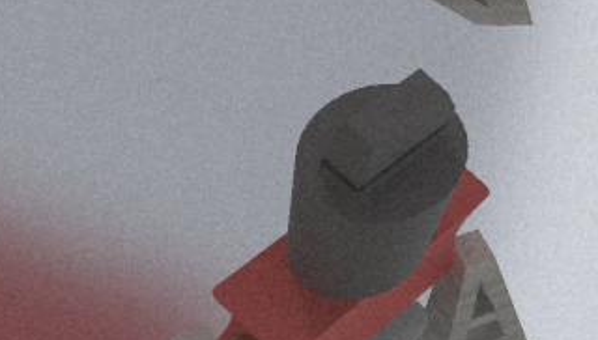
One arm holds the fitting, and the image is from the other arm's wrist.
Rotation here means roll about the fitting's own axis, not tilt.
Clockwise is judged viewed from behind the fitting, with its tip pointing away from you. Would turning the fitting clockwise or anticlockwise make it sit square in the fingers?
Anticlockwise
